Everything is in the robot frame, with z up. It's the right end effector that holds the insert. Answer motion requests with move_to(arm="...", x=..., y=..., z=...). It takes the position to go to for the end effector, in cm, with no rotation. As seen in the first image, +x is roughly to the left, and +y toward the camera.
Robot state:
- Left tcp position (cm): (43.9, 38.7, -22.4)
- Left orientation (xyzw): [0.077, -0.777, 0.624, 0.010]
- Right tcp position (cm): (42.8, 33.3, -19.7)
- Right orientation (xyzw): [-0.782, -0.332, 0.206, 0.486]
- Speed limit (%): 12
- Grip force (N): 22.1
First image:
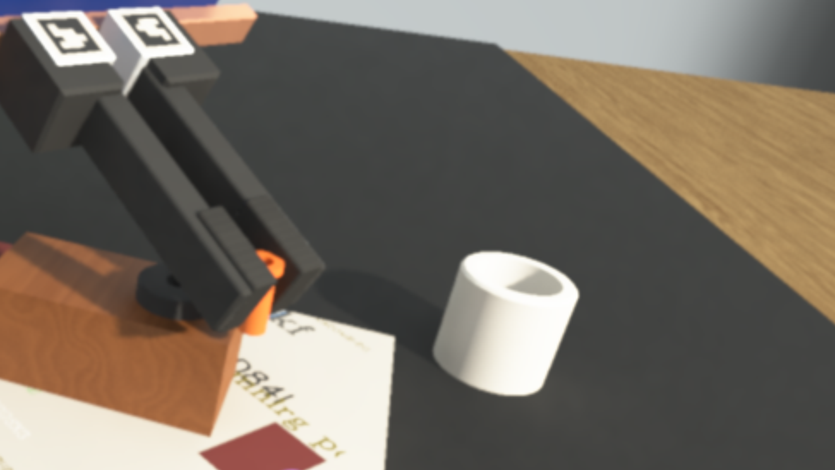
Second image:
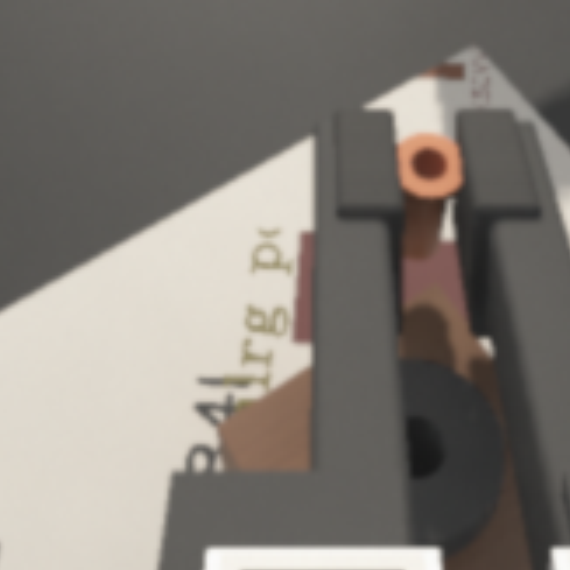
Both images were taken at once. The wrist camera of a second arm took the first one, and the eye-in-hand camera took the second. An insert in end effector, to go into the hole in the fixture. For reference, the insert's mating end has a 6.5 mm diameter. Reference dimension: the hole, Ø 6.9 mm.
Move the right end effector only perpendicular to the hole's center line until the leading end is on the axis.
move_to(arm="right", x=44.5, y=31.4, z=-19.7)
